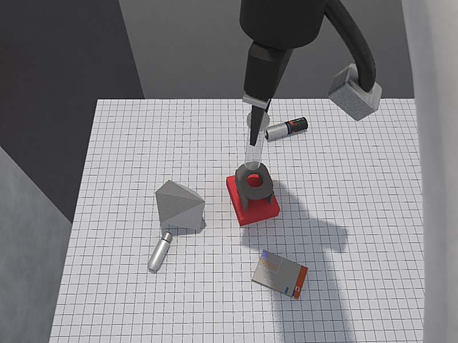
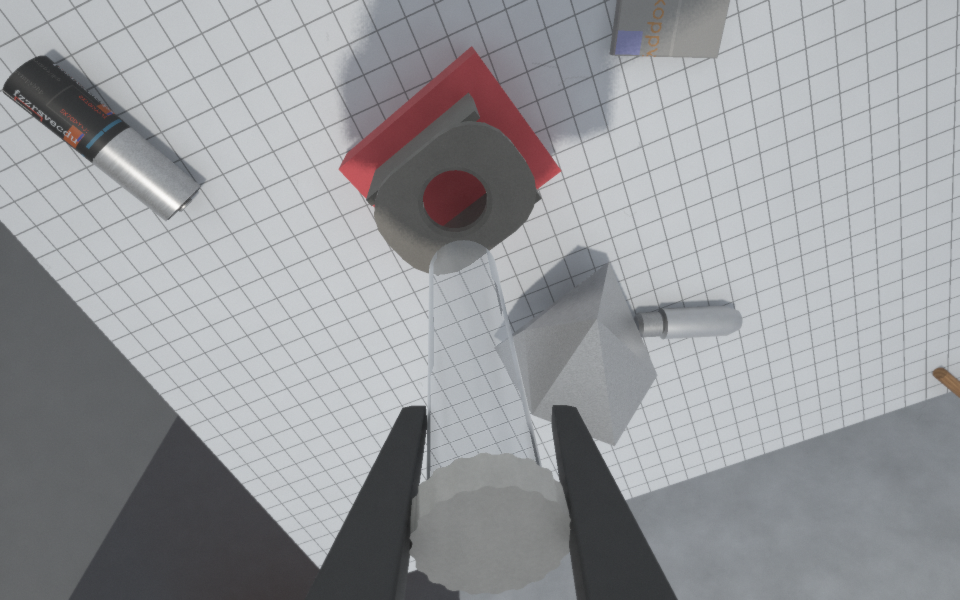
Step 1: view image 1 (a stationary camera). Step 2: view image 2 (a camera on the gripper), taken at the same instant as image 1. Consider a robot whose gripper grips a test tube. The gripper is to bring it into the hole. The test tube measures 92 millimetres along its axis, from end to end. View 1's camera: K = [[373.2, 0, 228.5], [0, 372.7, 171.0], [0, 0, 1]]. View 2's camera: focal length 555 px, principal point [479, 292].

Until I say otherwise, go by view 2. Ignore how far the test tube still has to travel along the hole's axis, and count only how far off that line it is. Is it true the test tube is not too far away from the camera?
No
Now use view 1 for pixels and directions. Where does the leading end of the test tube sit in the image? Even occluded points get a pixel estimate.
[252, 163]
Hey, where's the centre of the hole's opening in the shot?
[255, 179]
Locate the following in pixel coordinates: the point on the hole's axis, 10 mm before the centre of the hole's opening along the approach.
[255, 175]
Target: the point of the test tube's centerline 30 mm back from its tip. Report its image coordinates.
[253, 150]
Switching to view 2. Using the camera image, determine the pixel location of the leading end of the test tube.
[462, 269]
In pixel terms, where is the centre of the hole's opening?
[455, 203]
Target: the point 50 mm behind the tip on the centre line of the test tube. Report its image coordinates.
[473, 373]
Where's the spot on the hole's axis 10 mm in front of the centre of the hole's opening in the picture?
[456, 213]
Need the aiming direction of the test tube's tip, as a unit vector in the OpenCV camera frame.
[-0.07, -0.48, 0.87]
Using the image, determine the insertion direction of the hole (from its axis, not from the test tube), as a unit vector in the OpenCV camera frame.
[-0.07, -0.48, 0.87]
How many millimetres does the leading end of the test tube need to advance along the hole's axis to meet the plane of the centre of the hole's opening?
37.1 mm
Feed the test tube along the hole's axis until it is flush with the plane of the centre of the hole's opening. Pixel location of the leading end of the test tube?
[457, 222]
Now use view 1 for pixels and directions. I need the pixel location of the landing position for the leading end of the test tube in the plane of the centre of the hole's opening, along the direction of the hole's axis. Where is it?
[250, 178]
